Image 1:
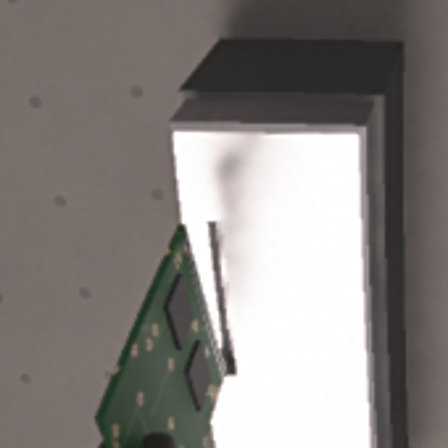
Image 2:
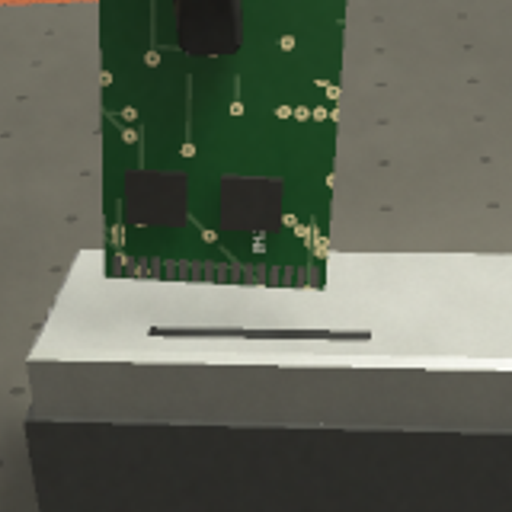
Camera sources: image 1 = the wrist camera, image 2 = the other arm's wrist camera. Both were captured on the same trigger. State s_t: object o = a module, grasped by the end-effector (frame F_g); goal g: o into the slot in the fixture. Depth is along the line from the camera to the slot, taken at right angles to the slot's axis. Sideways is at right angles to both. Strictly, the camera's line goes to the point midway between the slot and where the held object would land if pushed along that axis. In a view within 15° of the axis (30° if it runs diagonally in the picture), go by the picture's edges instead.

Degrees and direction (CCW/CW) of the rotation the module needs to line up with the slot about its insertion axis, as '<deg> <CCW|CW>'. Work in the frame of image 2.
5 CW

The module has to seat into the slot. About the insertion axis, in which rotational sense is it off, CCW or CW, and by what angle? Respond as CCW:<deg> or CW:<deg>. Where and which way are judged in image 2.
CCW:5

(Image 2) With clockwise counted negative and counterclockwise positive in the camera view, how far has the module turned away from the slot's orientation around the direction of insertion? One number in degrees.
+5°

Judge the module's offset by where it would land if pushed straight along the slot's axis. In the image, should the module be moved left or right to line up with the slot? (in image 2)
Right

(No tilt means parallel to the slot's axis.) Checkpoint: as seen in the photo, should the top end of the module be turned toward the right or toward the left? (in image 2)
left
